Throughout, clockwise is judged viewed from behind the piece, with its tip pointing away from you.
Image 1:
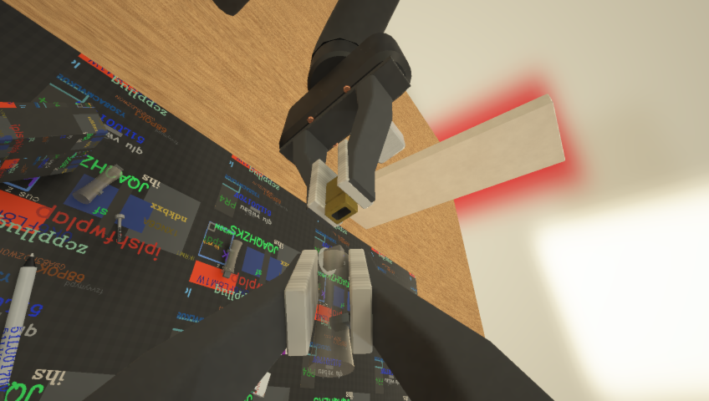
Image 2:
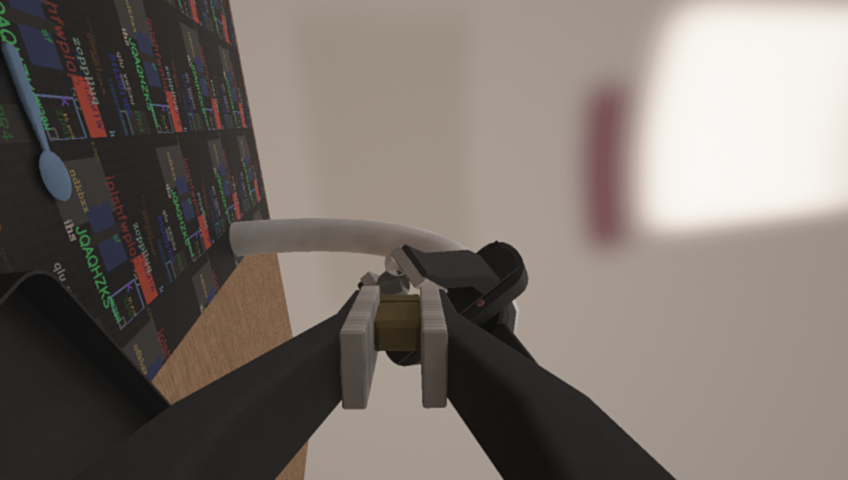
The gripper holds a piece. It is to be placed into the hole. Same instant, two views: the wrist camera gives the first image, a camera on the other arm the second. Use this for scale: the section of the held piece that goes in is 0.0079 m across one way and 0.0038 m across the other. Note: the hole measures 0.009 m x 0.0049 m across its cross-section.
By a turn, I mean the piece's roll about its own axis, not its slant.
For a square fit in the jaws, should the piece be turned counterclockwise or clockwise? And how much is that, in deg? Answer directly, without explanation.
23° clockwise
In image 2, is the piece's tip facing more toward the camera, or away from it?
Toward
